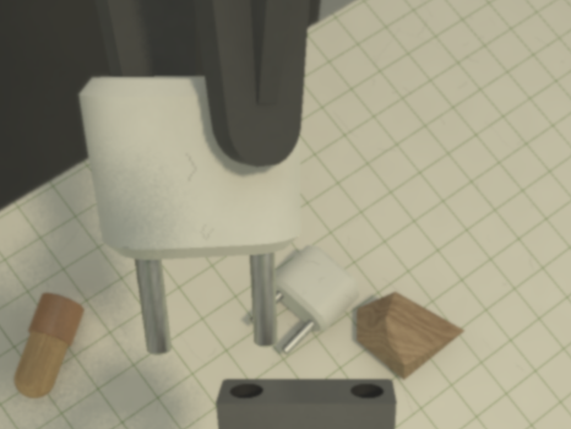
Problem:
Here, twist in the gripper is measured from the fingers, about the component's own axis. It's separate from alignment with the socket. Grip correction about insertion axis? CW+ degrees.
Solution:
-27.7°

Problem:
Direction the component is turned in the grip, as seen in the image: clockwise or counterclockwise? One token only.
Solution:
clockwise

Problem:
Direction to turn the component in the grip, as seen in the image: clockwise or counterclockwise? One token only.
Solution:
counterclockwise

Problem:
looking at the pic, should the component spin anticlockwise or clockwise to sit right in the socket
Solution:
clockwise

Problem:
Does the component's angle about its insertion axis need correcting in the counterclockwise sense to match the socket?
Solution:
No.

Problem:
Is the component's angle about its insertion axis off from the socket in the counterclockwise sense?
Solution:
Yes.

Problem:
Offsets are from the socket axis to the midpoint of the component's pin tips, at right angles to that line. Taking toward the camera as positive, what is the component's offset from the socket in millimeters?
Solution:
-19 mm

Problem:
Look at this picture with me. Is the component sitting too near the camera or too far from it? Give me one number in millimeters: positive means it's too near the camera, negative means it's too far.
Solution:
-19 mm

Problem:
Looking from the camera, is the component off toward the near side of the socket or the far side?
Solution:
Far side

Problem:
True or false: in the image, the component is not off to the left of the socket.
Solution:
False

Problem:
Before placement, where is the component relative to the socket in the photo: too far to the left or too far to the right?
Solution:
It's too far to the left.
